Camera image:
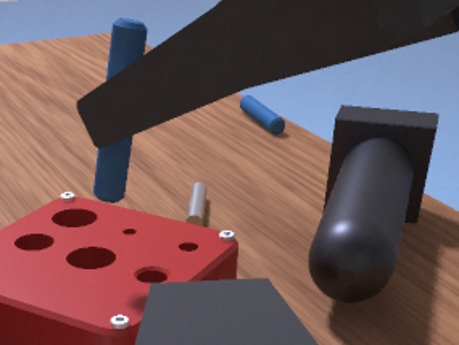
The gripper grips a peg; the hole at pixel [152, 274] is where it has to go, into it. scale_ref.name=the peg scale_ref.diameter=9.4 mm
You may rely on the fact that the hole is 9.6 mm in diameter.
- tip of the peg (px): [108, 198]
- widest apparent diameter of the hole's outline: 30 px
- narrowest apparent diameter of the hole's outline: 14 px
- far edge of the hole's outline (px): [151, 267]
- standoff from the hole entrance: 24.1 mm
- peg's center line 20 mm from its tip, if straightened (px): [105, 130]
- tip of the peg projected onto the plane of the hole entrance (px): [111, 272]
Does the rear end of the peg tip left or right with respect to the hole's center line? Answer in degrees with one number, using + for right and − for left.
10
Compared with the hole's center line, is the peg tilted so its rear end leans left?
no
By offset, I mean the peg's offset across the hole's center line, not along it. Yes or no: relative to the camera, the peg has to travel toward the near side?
Yes
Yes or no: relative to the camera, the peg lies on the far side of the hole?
Yes
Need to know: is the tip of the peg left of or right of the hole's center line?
left
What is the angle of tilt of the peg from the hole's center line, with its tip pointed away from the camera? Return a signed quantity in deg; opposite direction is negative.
-4
